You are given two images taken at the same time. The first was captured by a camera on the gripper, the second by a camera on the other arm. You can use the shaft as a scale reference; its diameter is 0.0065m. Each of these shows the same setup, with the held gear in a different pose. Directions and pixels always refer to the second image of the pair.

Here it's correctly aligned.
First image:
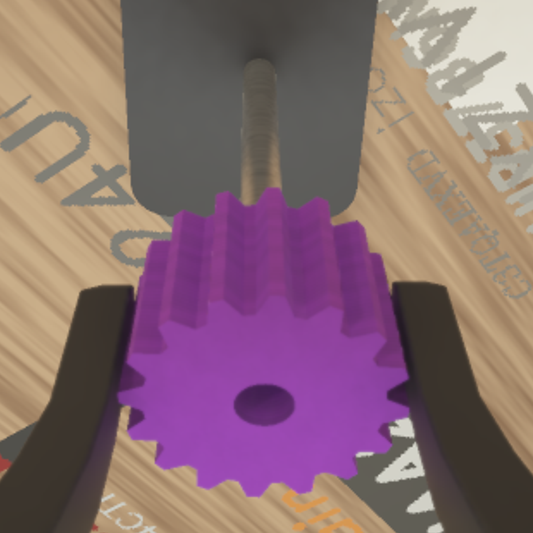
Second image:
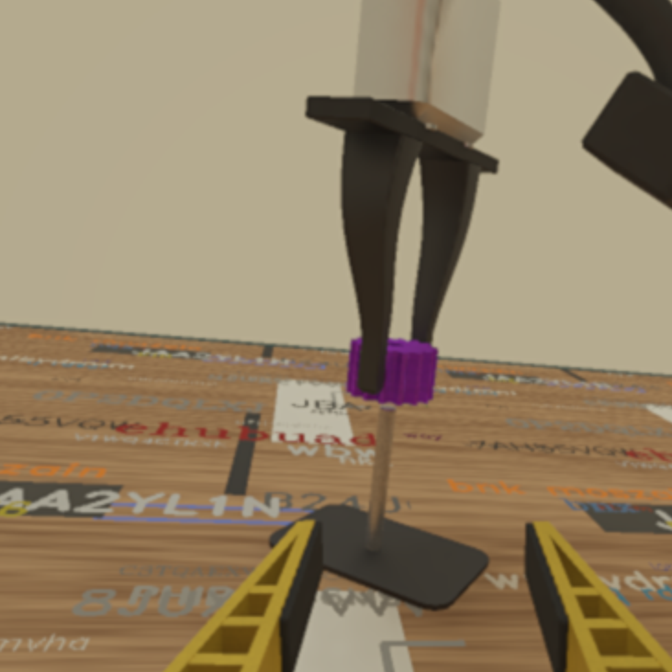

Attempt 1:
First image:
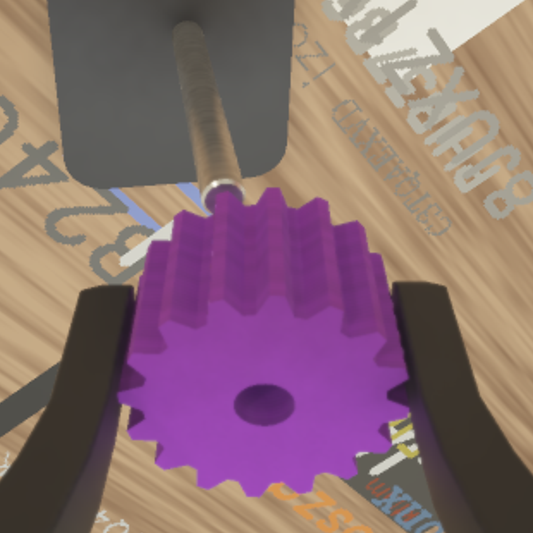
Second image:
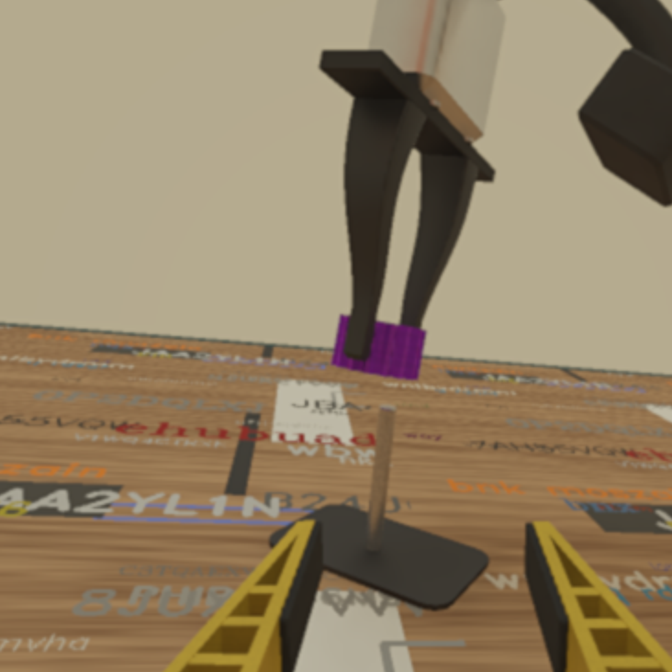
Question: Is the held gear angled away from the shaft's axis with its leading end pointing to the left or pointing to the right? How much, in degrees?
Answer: left, 5°

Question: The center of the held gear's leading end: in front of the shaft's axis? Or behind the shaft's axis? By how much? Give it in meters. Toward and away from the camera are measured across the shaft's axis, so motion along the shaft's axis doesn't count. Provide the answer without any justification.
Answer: 0.000 m

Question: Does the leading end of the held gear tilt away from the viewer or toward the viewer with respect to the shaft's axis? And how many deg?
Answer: toward, 8°

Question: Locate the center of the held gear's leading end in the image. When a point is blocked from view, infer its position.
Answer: [374, 372]
